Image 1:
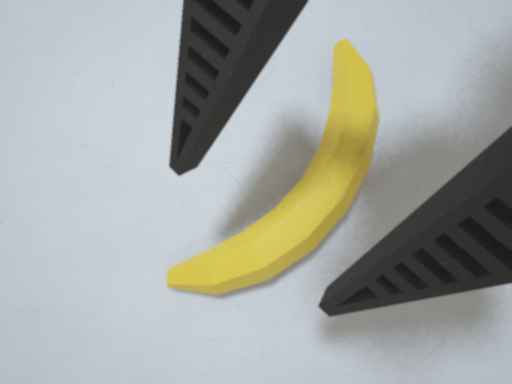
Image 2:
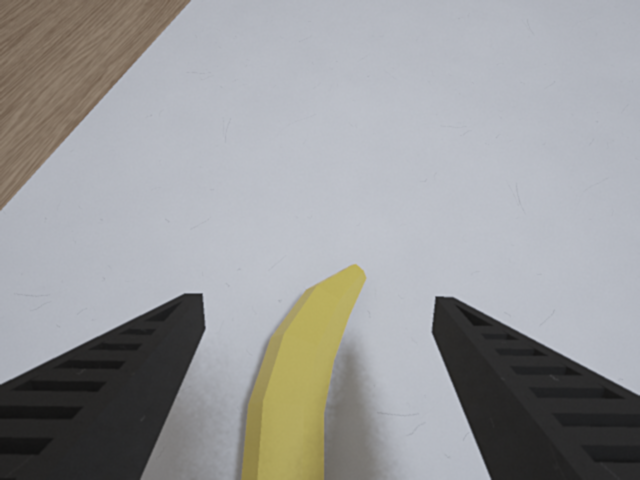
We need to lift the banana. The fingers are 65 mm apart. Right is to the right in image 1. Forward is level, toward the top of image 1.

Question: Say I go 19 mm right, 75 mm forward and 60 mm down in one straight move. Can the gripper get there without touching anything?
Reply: No
